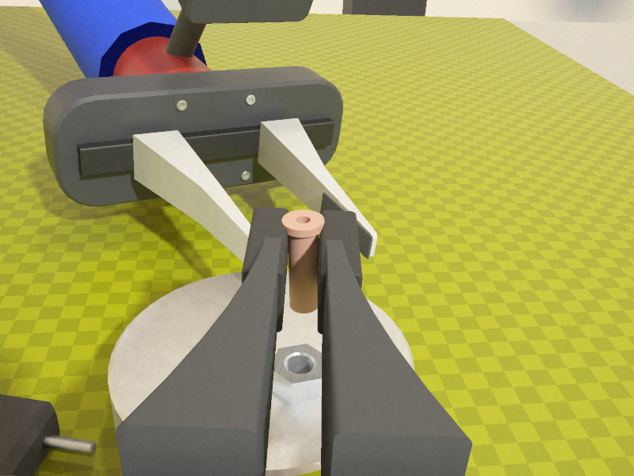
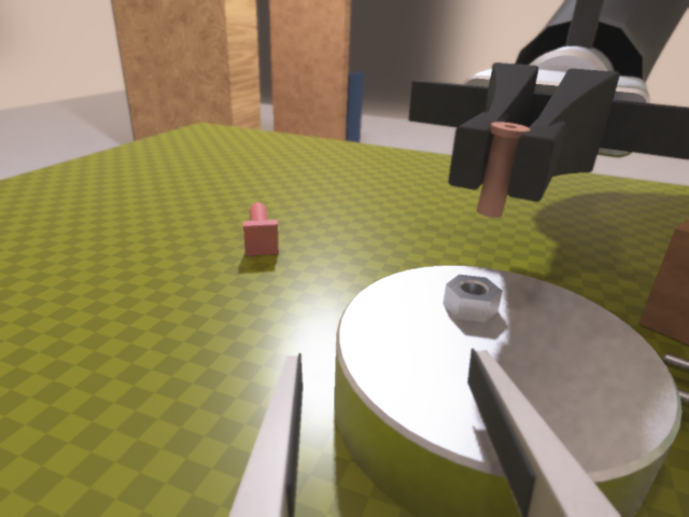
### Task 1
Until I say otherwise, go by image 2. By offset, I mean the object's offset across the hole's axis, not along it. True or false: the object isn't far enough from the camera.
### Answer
False
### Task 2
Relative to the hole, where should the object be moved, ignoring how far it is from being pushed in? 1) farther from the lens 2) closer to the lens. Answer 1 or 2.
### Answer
2
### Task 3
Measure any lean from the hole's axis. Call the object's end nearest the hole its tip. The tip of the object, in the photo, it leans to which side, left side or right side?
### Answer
left
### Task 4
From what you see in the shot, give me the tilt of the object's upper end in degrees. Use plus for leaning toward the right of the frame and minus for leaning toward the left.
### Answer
3°
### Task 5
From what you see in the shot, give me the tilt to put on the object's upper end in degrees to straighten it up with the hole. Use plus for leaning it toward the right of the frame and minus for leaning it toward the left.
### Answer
-3°
